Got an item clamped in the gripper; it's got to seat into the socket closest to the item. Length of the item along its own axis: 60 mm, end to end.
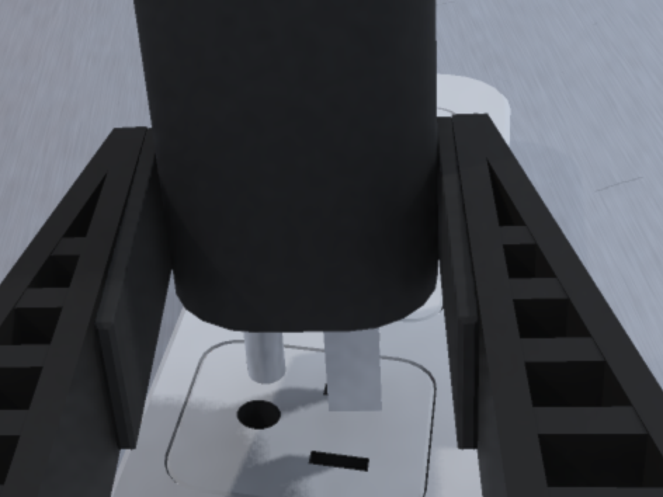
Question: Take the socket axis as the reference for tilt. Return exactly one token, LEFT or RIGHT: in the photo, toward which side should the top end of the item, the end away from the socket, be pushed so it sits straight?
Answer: RIGHT

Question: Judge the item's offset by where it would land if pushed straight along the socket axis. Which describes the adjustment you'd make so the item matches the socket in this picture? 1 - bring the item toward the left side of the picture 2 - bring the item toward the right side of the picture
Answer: 1

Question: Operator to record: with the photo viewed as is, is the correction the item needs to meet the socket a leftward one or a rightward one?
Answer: Leftward

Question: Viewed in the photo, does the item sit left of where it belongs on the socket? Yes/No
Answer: No

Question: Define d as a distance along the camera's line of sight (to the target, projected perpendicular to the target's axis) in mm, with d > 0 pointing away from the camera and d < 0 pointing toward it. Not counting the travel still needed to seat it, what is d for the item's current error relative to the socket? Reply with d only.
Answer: 2.2

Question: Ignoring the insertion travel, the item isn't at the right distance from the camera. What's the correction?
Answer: Bring it closer to the camera.

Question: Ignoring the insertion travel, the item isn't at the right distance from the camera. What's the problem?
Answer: It's too far from the camera.

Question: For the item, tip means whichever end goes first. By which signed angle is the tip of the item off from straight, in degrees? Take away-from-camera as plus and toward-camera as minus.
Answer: +2°

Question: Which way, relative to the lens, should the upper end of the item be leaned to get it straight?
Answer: Away from the lens

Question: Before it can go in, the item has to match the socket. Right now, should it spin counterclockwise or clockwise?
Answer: clockwise

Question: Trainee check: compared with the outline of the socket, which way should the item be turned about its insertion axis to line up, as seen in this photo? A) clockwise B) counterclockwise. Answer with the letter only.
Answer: A
